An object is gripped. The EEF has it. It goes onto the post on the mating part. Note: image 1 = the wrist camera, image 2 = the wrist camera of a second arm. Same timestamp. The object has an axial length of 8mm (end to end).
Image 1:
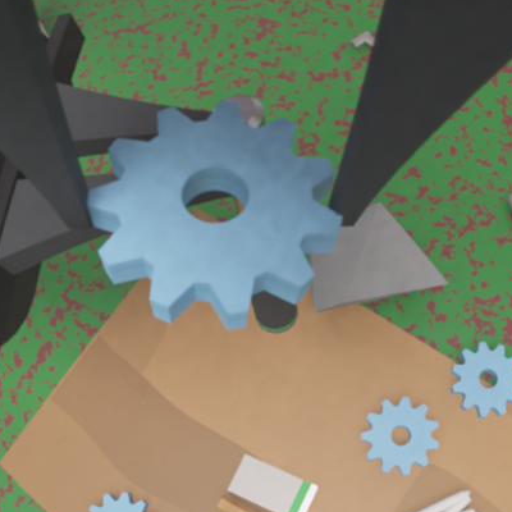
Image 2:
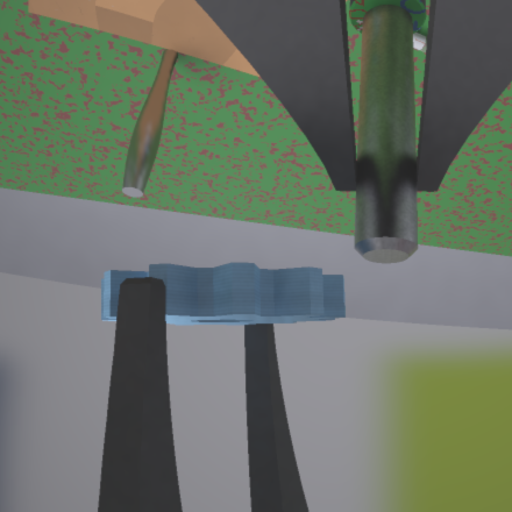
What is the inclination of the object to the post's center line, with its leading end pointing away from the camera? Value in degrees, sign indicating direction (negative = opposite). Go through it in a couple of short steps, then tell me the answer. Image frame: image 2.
Leading end at (221, 280)
10 mm back along its center line: (222, 331)
If it were straight, that would be at (217, 330)
The difference has a component of 1.6 px further from the camera
At about 1.1 px/mm, that's 1.6 / 1.1 = 1.5 mm
Its tail end leans asin(1.5 / 10) = 9° that way, so its leading end points nearer to the camera
Final answer: -9
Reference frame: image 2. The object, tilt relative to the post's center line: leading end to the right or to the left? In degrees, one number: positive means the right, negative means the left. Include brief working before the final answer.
Leading end at (221, 280)
10 mm back along its center line: (222, 331)
If it were straight, that would be at (217, 330)
The difference has a component of 4.2 px to the right
At about 4.97 px/mm, that's 4.2 / 4.97 = 0.8 mm
Its tail end leans asin(0.8 / 10) = 5° that way, so its leading end points to the left
Final answer: -5
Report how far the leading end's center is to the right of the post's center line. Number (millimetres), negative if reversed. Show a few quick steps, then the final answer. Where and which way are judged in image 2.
Leading end at (221, 280), post at (386, 256)
Gap along the axis ≈ 5.8 mm
Pushed straight on, it lands at (224, 253)
Its miss has a component of 162.4 px to the left
Scale that way ≈ 5.01 px/mm
Offset = 162.4 / 5.01 = 32.4 mm
Final answer: -32.4
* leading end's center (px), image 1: (214, 216)
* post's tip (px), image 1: (236, 109)
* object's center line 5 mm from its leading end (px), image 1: (215, 203)
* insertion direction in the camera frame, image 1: [0.17, 0.38, 0.91]
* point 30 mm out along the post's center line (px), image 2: (385, 410)
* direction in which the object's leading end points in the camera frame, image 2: [-0.05, -0.98, 0.20]
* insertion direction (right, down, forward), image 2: [0.00, -0.94, 0.35]
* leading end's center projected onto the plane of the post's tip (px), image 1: (219, 229)
